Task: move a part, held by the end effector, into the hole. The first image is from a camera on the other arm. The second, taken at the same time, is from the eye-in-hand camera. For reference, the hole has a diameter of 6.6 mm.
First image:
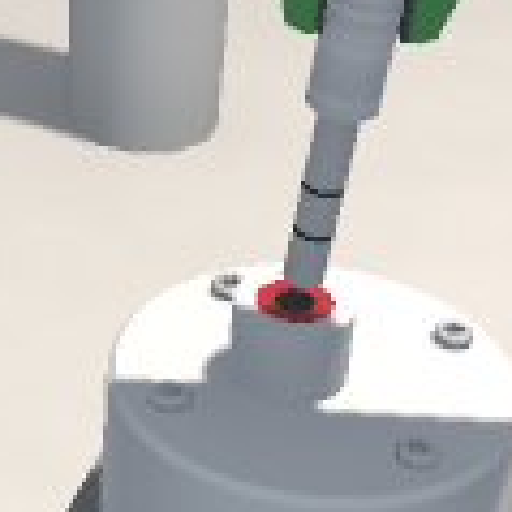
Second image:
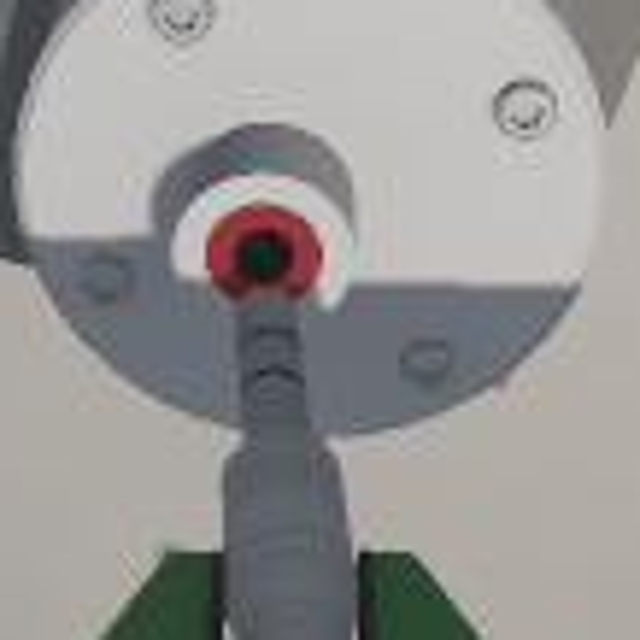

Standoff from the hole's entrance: 5.5 mm
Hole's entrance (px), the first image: (295,300)
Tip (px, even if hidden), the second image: (265,308)
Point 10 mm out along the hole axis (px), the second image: (259,303)
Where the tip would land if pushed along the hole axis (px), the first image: (298,312)
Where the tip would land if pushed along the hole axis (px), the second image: (267,283)
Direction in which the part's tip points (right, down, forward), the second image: [-0.08, -0.43, 0.90]
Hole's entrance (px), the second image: (263,256)

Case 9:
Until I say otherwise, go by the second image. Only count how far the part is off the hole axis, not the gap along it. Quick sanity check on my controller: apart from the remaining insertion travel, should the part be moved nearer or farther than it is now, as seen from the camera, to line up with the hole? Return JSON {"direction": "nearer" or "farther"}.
{"direction": "nearer"}

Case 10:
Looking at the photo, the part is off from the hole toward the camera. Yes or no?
No

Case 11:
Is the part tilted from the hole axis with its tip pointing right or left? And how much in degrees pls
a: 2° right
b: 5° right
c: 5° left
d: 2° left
c
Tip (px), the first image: (301,281)
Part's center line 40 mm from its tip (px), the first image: (356,40)
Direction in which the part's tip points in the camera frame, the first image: [-0.17, 0.83, 0.54]
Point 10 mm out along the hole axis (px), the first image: (301,245)
